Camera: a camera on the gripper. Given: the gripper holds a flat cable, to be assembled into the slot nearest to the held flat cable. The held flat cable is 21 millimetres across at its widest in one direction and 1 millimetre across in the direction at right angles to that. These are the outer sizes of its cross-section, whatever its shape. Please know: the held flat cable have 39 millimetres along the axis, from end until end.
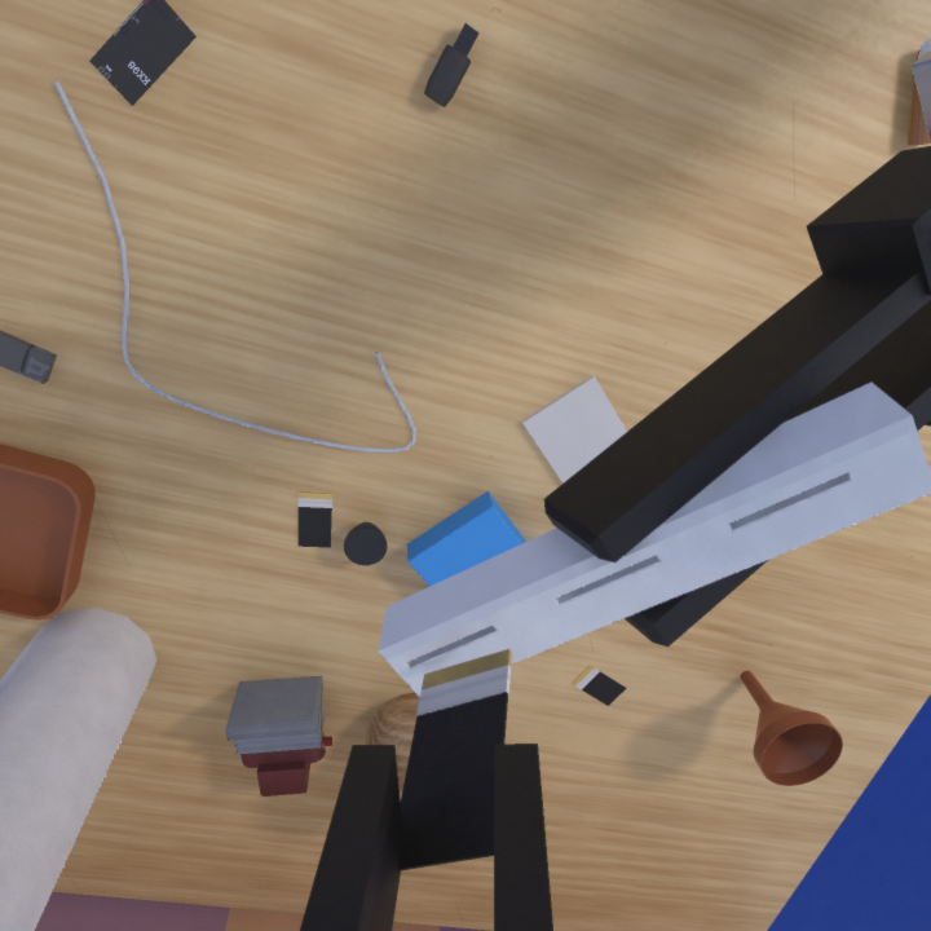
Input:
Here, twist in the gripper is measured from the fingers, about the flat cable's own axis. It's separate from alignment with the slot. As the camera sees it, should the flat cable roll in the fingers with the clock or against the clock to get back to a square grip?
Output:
with the clock
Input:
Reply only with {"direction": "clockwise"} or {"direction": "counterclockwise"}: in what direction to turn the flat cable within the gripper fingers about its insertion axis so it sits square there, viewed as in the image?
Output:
{"direction": "clockwise"}
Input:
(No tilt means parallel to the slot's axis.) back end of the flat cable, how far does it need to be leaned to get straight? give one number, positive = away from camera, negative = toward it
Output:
-7°
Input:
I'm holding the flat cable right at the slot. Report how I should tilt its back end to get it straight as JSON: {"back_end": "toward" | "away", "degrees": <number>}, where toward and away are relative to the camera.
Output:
{"back_end": "toward", "degrees": 7}
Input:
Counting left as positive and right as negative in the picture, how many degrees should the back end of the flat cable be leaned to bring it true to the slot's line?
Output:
-4°
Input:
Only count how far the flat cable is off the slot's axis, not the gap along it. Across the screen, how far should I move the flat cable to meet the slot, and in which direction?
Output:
4 mm to the left
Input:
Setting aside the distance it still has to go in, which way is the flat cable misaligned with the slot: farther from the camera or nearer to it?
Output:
Farther
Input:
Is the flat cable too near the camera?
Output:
No
